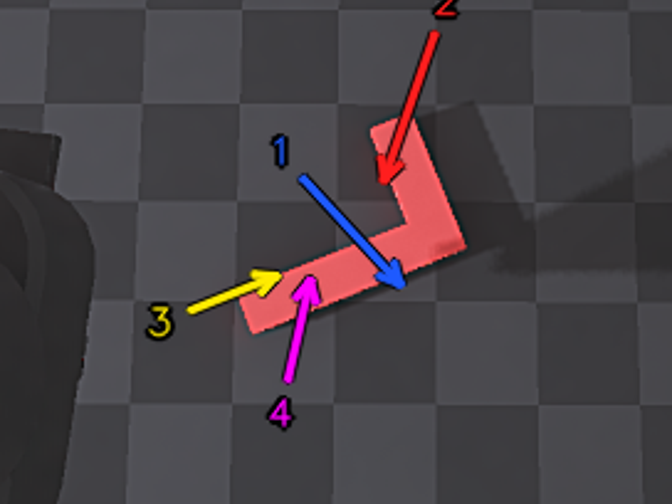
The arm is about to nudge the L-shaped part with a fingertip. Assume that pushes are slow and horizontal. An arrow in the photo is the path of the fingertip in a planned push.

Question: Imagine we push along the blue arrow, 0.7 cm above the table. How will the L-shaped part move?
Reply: It slides, and turns counterclockwise by about 30° (seen from above).
